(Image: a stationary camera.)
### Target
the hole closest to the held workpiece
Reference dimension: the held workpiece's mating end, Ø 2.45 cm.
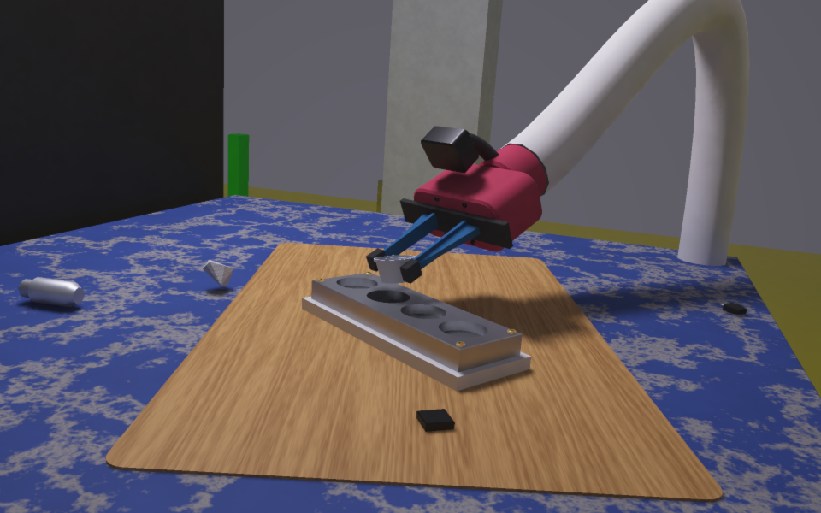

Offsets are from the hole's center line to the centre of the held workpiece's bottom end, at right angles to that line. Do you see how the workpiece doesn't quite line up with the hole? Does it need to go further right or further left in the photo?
It needs to go further left.
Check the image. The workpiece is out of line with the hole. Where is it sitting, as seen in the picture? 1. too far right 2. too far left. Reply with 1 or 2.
1
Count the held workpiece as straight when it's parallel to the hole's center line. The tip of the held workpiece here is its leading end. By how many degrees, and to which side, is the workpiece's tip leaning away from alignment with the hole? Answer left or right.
6 degrees, right
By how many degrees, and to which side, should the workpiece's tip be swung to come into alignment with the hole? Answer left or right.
6 degrees, left
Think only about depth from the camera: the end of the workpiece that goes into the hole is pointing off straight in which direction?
Toward the camera
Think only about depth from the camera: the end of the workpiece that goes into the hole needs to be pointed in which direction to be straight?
Away from the camera
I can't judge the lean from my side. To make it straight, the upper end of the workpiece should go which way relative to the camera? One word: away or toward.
toward
